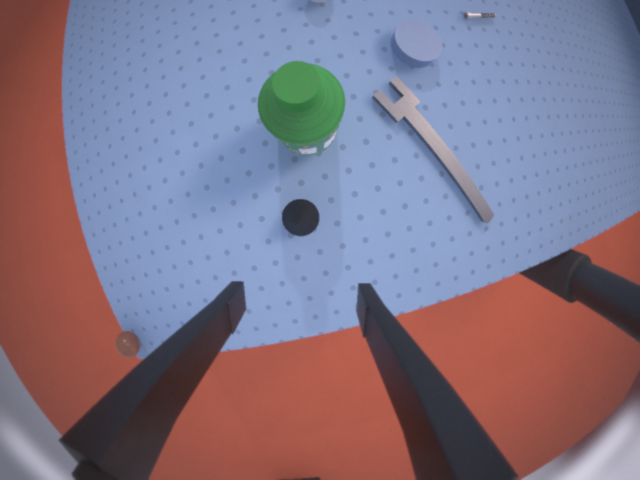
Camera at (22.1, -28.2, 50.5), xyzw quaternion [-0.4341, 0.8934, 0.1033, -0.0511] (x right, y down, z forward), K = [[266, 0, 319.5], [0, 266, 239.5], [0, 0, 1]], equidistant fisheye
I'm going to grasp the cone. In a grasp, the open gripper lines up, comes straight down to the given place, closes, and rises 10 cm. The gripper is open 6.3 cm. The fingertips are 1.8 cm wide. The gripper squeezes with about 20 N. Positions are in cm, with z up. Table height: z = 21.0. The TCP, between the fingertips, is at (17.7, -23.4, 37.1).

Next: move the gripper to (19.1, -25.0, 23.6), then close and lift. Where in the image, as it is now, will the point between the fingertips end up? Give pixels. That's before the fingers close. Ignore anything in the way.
(312, 221)

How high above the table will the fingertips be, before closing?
2.6 cm

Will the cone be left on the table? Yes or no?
No

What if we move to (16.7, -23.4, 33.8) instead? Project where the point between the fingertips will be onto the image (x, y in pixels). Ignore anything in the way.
(312, 286)

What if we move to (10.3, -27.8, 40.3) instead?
(448, 367)

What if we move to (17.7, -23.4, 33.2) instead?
(304, 273)

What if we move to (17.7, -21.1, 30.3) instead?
(284, 276)
